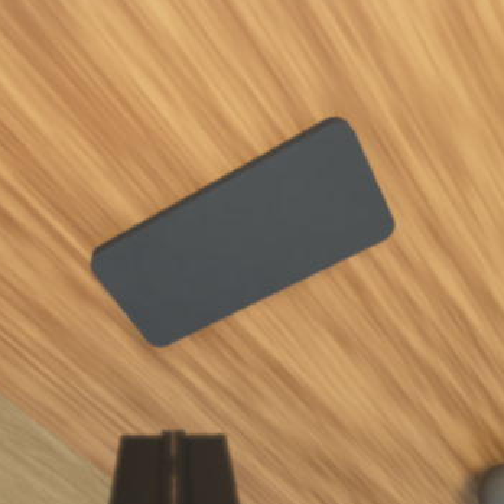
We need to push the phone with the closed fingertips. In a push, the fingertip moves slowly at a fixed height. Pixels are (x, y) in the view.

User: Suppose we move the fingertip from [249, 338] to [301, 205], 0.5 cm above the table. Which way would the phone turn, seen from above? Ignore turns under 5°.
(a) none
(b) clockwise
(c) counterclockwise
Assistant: c
